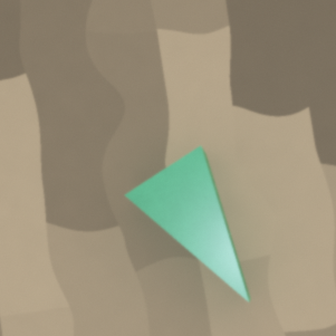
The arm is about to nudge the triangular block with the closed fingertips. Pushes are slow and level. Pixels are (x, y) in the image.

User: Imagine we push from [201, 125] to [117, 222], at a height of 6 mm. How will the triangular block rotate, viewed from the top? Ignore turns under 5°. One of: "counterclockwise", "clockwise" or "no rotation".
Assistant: counterclockwise
